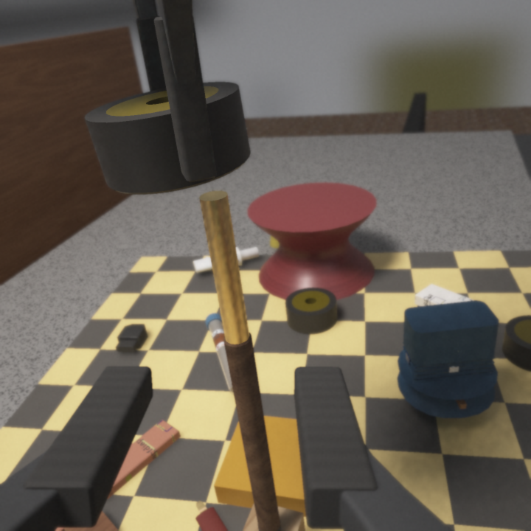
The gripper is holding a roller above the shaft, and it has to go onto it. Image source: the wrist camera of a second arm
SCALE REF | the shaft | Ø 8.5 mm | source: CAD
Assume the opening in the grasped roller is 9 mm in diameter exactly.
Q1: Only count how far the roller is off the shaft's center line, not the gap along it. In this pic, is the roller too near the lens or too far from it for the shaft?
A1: Too near

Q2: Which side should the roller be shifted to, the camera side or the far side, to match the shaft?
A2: The far side, 1.6 mm.

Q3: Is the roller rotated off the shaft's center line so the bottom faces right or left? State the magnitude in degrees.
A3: right, 3°

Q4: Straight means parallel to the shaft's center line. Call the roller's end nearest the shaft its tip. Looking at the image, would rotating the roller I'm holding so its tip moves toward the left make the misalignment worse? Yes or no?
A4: No

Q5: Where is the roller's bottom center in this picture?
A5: (179, 166)

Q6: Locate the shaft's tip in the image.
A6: (213, 195)

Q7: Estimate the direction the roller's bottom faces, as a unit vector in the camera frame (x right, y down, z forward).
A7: [0.16, 0.86, 0.49]

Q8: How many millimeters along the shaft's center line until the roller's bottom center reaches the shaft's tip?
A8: 10.5 mm

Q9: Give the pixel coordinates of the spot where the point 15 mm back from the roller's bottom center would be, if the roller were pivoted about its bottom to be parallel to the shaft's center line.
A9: (169, 112)

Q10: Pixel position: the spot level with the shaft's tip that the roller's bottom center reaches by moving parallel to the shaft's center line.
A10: (186, 202)
